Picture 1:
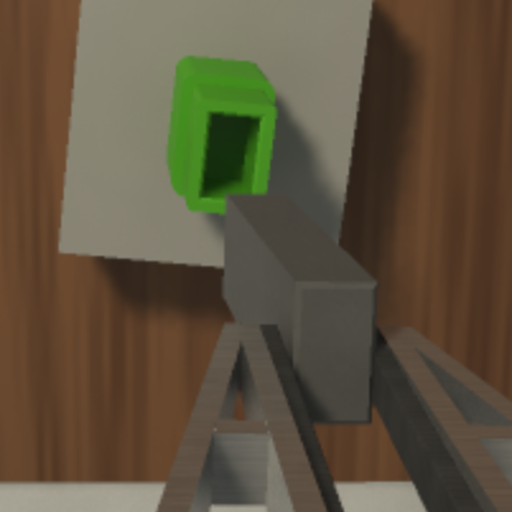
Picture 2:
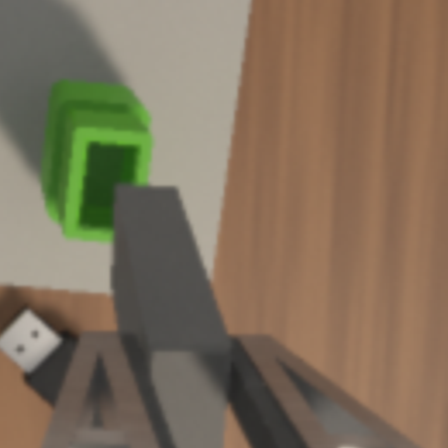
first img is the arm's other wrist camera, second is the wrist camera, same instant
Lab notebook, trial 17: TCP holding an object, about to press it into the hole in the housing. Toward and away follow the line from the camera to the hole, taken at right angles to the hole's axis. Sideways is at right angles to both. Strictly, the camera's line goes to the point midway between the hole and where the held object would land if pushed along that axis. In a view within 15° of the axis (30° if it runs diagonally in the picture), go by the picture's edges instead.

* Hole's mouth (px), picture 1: (231, 158)
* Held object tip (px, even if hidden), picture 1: (253, 244)
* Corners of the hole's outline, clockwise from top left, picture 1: (211, 114), (261, 118), (250, 202), (201, 198)
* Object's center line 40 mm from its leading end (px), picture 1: (315, 327)
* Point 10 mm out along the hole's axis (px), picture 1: (237, 173)
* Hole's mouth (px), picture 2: (107, 186)
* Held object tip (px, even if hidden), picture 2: (142, 233)
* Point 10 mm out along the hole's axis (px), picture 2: (114, 202)
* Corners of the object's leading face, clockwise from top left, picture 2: (119, 186), (172, 188), (165, 279), (114, 277)
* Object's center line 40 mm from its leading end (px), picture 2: (174, 369)
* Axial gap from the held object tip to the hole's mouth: 38.2 mm
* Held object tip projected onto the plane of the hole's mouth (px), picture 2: (111, 168)
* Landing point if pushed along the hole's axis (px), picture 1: (227, 176)

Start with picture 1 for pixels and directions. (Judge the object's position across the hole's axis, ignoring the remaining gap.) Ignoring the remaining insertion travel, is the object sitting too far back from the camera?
Yes.

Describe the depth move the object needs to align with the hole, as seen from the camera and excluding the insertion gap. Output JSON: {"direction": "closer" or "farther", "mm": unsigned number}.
{"direction": "closer", "mm": 3.0}

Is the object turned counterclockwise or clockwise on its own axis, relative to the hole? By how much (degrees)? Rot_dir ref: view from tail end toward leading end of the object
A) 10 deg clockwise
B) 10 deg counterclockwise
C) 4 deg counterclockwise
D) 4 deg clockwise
C

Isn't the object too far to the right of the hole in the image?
No

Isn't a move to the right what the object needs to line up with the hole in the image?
Yes

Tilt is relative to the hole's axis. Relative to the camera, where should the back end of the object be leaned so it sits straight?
Away from the camera

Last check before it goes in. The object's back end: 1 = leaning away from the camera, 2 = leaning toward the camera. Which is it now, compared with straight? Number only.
2

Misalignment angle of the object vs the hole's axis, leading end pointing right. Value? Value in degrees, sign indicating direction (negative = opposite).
-5

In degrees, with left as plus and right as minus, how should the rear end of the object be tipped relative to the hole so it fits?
+5°

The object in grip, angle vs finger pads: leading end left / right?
Left
